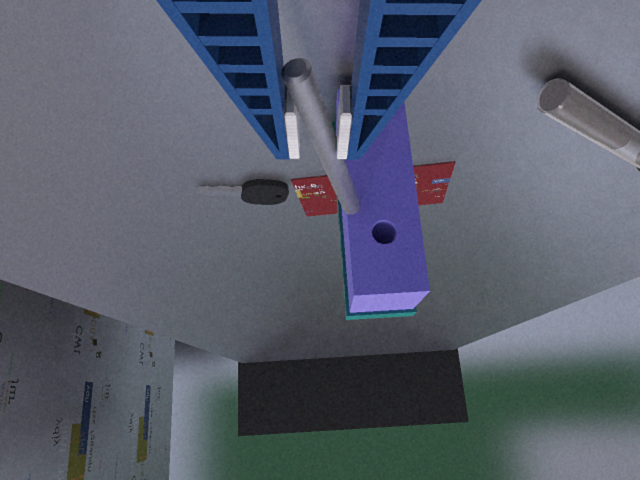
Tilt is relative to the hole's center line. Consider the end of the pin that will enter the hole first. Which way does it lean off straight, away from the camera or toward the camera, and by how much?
Away from the camera, 3°
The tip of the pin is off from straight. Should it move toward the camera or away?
toward
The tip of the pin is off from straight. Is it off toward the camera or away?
away
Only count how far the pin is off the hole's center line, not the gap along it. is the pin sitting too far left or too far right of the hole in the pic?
too far left
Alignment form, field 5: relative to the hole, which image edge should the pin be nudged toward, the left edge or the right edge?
Right edge
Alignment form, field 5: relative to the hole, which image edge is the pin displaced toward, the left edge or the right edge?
Left edge
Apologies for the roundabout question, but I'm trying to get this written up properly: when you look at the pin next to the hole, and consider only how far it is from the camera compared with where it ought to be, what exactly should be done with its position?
Move it closer to the camera
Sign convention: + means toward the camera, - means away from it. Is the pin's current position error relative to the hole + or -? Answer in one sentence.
The error is -.
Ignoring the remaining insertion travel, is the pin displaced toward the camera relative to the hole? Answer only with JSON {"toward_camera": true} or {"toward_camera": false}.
{"toward_camera": false}
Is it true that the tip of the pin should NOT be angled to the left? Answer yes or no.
no
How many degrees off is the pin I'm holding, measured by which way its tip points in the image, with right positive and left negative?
11°
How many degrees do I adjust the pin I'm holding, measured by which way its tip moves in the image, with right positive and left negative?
-11°
